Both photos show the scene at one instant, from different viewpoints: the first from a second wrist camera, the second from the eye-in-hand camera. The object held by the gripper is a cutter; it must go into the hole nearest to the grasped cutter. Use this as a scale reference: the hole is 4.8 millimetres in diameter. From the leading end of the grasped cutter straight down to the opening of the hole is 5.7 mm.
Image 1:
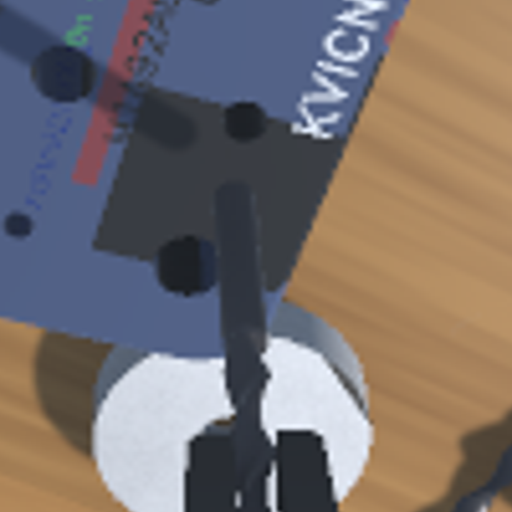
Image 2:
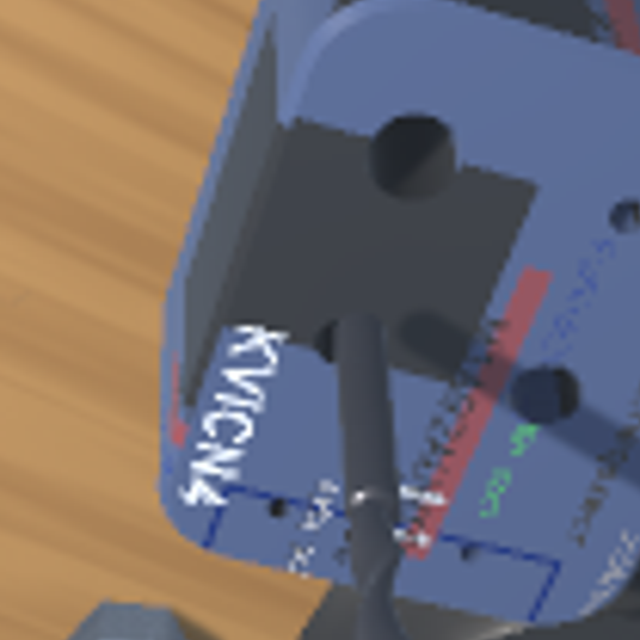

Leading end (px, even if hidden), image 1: [233, 196]
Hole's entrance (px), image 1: [244, 121]
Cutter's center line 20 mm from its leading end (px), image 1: [242, 314]
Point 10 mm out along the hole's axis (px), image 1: [248, 175]
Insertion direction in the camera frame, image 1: [-0.05, -0.71, 0.71]
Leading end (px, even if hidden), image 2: [360, 330]
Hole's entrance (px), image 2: [342, 344]
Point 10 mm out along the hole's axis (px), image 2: [347, 411]
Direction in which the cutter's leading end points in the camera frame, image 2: [-0.05, -0.72, 0.69]
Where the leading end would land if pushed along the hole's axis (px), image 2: [357, 292]
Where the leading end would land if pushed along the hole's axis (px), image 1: [231, 165]

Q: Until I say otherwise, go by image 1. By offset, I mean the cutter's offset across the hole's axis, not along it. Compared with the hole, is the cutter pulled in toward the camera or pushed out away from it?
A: Pushed out

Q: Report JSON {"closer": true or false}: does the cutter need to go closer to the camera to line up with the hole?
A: {"closer": true}
